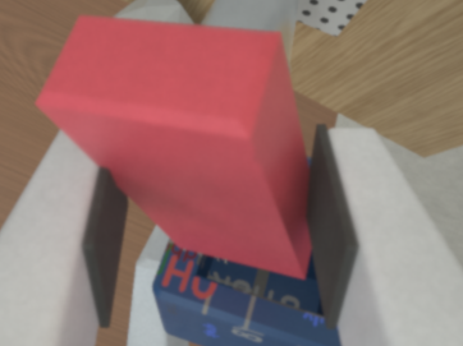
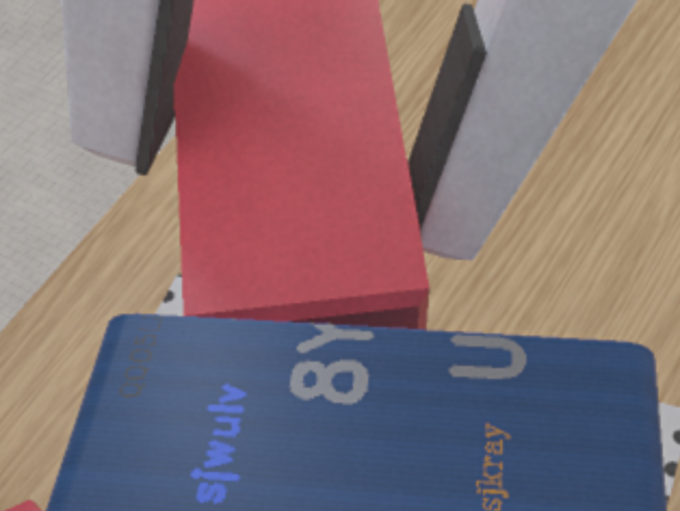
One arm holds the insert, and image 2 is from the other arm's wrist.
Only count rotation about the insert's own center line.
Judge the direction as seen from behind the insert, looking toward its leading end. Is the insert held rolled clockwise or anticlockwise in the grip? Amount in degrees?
clockwise, 17 degrees

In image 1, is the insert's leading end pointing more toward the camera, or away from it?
away
